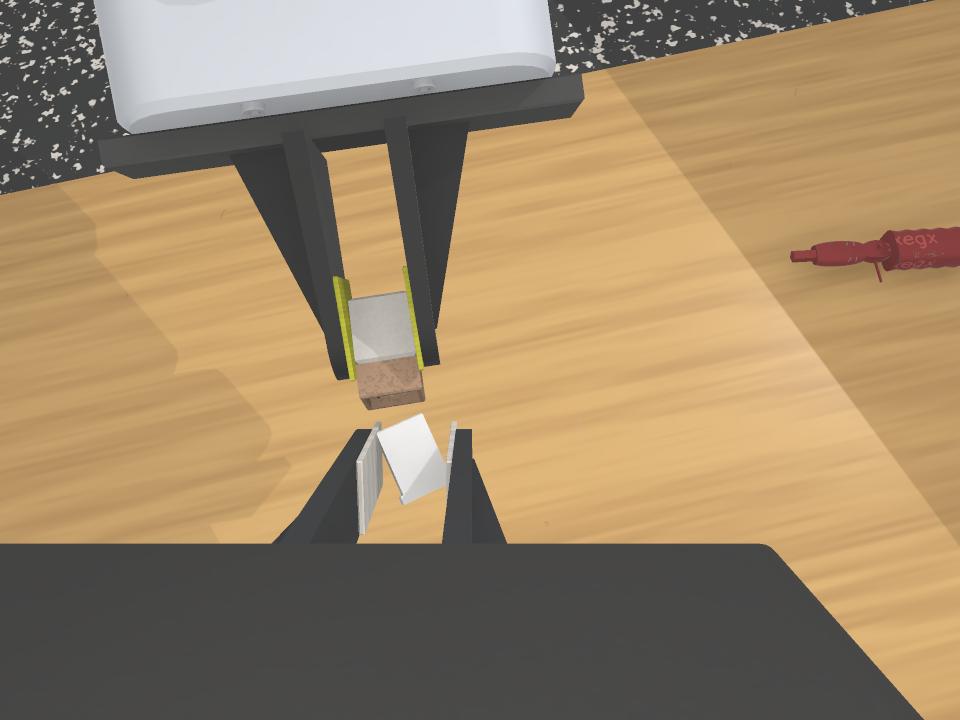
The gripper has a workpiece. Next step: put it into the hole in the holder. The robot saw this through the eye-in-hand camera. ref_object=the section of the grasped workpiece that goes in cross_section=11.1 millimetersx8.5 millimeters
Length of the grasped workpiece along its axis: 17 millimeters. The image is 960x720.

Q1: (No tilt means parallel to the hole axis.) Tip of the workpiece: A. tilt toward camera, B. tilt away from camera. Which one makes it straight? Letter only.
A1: B
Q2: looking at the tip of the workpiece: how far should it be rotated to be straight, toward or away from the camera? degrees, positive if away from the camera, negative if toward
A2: +9°
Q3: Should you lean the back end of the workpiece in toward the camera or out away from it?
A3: toward
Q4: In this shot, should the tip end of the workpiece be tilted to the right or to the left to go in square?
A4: It should be tilted to the right.
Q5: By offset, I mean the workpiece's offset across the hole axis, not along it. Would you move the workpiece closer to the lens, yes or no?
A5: Yes
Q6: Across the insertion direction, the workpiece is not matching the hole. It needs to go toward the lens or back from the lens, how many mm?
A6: Toward the lens, 3.9 mm.
